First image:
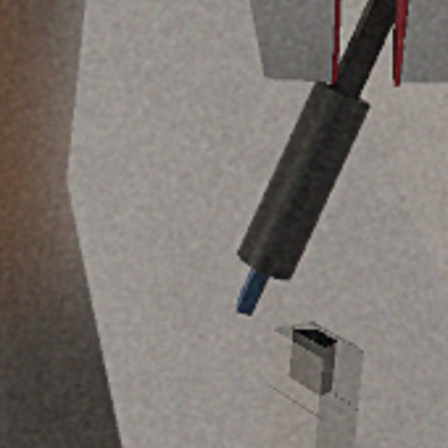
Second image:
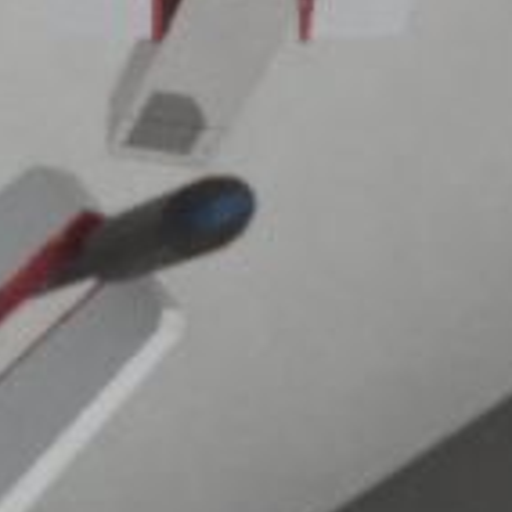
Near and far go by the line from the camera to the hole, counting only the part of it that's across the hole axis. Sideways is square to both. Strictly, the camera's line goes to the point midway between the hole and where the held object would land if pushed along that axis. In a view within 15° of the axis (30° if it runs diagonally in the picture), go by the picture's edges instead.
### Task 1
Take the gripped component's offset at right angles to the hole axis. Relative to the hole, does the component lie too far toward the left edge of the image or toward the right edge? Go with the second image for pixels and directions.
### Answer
It lies too far toward the right edge.
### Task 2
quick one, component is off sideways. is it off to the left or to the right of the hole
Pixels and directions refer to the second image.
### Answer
to the right
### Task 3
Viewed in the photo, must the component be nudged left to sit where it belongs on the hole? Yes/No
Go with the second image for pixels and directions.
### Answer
Yes
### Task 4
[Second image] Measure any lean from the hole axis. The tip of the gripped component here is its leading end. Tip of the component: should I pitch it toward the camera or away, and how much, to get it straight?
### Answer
Away, 14°
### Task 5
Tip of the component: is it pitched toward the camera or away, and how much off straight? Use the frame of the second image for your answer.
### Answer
Toward, 14°
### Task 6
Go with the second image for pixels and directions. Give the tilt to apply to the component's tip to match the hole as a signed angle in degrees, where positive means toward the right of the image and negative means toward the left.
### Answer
-14°
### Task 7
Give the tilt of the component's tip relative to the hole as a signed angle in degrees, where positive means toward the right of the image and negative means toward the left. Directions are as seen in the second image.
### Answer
+14°
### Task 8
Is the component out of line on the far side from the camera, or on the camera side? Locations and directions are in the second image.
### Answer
On the camera side, 1 mm.
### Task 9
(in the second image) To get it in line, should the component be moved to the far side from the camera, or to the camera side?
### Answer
To the far side from the camera, 1 mm.
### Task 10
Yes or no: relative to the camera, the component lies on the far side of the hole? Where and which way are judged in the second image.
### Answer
No
